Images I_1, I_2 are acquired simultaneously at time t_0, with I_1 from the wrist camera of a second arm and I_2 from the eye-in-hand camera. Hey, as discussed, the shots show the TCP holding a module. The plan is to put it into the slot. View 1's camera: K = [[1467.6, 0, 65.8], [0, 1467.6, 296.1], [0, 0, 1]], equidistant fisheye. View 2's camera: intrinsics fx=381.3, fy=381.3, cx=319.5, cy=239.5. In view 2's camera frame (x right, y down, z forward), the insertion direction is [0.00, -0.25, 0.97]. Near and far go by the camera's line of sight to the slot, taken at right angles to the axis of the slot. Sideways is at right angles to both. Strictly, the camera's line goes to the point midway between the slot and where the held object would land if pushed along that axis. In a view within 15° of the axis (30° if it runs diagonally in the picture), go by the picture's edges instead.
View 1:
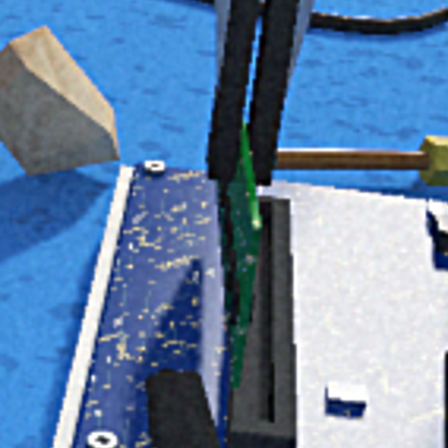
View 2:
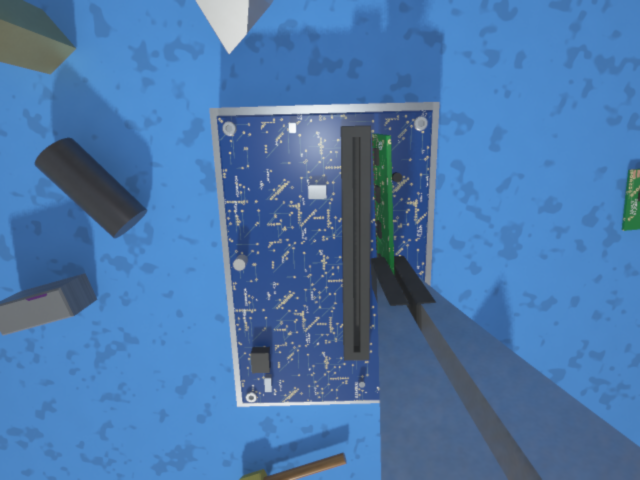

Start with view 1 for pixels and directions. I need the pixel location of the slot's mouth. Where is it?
x=265, y=295
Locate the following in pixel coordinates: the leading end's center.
x=225, y=275
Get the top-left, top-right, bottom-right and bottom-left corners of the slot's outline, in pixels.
x=258, y=202, x=272, y=204, x=273, y=419, x=255, y=417
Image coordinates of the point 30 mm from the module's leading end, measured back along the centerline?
x=243, y=136
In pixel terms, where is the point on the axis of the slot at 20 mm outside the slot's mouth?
x=279, y=207
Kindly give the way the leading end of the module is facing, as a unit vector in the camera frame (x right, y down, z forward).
[-0.07, 0.90, 0.42]
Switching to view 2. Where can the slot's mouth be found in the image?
x=356, y=252
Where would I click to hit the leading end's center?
x=378, y=250
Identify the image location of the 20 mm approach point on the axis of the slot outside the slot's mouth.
x=361, y=266
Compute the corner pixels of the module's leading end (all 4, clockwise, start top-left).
x=371, y=140, x=375, y=140, x=383, y=344, x=379, y=344
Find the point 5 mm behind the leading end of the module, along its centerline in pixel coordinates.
x=380, y=254
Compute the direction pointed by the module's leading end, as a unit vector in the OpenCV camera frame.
[-0.02, -0.29, 0.96]
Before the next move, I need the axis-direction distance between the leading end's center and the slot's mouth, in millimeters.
4.4 mm
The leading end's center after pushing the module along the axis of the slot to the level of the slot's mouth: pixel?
x=376, y=247
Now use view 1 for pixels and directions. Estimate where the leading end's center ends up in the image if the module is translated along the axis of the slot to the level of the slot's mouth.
x=223, y=294
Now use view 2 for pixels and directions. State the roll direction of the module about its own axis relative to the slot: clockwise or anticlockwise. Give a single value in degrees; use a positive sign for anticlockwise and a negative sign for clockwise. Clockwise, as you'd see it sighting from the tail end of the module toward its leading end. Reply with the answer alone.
3
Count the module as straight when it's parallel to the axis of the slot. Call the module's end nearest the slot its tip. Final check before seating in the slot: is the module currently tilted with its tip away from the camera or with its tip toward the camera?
It is tilted with its tip 2° toward the camera.
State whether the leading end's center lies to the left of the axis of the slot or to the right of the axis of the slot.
right
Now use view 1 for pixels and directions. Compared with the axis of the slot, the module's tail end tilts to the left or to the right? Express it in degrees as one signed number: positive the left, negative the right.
1
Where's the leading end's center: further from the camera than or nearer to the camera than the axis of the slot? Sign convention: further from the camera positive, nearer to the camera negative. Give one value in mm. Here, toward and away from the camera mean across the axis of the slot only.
-2.5
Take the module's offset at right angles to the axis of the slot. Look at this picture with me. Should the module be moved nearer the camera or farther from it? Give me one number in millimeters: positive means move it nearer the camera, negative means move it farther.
-2.5 mm
